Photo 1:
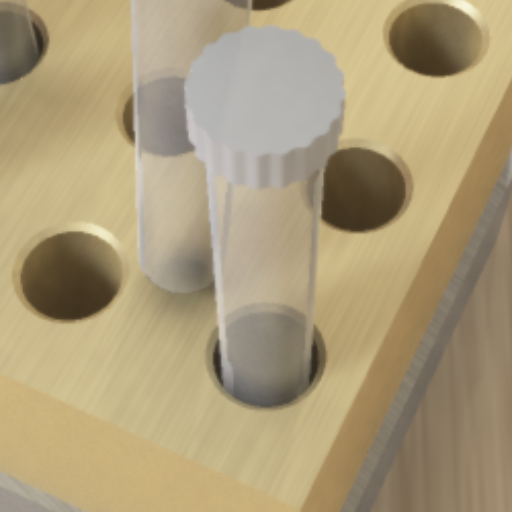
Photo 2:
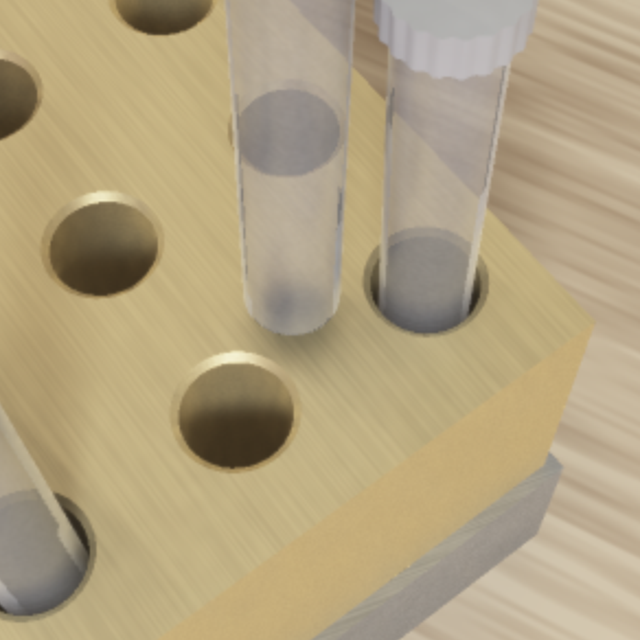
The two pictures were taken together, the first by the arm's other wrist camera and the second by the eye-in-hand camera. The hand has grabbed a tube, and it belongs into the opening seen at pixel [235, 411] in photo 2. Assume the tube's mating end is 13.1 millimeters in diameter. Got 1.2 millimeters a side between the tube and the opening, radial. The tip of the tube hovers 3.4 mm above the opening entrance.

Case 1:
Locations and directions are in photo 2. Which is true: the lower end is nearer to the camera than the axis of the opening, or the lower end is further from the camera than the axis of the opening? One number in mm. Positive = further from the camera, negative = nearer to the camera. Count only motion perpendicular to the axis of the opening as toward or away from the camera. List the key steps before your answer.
Photo 2: lower end at x=291, y=297, opening at x=235, y=411
Photo 1: lower end at x=182, y=257, opening at x=70, y=271
Let g be the gap along the axis, d the offset away from photo 2's camera, and s the offset to the right in photo 2
s ≈ 9.5 mm
In photo 2 it looks 13.7 mm out along the axis: 0.41 g + 0.91 d - 0.06 s = 13.7
In photo 1 it looks 16.4 mm across the axis (right is positive): 0.95 d + 0.3 s = 16.4
Solving: g = 3.1 mm, d = 14.3 mm
=> 14.3

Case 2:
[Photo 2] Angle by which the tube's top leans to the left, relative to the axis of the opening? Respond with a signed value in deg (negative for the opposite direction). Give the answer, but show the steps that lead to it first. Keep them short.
Lower end at x=291, y=297
50 mm back along its center line: x=290, y=38
If it were straight, that would be at x=272, y=66
The difference has a component of 21.7 px to the right
At about 9.69 px/mm, that's 21.7 / 9.69 = 2.2 mm
Its top leans asin(2.2 / 50) = 3° that way, so its lower end points to the left
=> -3

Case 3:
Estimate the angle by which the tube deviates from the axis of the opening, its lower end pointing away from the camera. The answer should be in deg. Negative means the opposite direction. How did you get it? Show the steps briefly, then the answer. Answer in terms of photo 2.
If it were straight, the tube would be seen about 28° from end-on
It's seen about 32° from end-on
Its top leans 32 - 28 = 4° further from the camera, so its lower end points nearer to the camera
=> -4
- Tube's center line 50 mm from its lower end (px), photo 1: x=190, y=32
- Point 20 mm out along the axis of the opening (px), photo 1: x=49, y=198
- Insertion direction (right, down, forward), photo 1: [0.02, 0.43, 0.90]
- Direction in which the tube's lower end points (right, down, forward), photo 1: [-0.06, 0.43, 0.90]
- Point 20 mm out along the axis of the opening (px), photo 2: x=222, y=345
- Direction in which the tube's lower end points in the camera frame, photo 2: [-0.02, 0.49, 0.87]
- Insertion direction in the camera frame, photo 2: [0.02, 0.43, 0.90]
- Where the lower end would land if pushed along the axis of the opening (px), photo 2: x=292, y=309
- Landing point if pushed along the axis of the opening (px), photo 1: x=183, y=269
